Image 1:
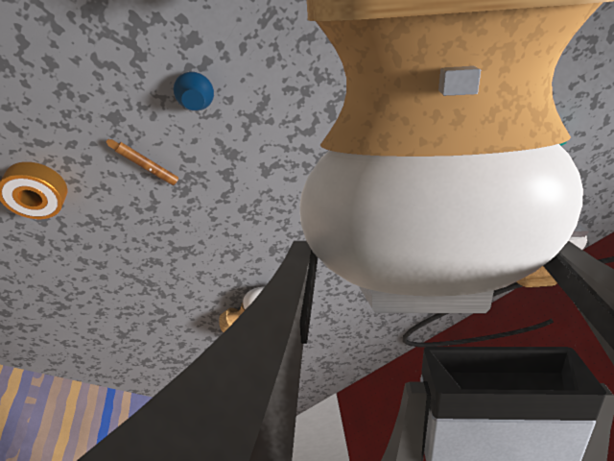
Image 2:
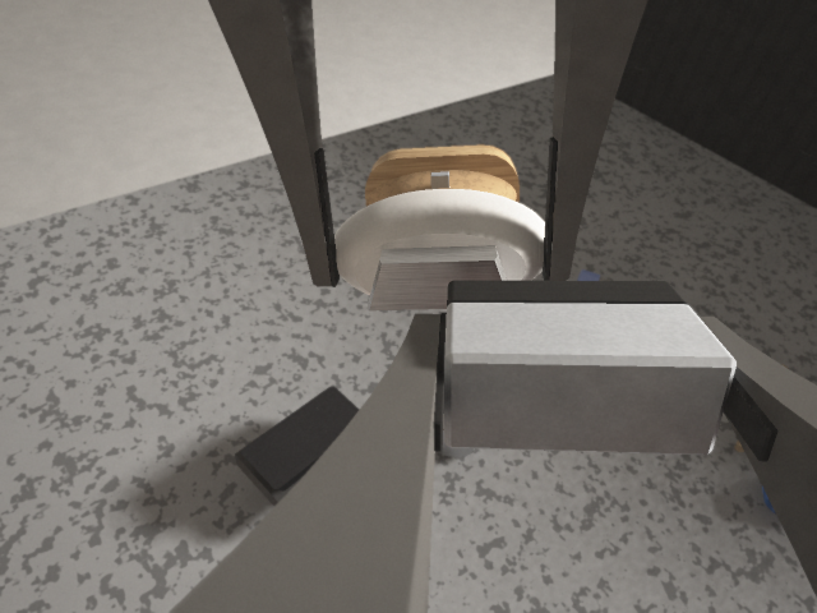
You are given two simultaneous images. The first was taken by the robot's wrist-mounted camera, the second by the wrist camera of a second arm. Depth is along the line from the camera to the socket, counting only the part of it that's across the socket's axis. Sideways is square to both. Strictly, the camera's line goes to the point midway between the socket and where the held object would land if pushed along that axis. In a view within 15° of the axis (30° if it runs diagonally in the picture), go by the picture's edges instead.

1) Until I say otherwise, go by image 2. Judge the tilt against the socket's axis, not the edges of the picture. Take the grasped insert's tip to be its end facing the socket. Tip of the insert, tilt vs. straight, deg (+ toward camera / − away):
-4°
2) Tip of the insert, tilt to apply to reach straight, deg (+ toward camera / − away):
4°
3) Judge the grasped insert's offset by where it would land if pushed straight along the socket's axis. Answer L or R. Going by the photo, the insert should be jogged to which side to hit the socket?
R
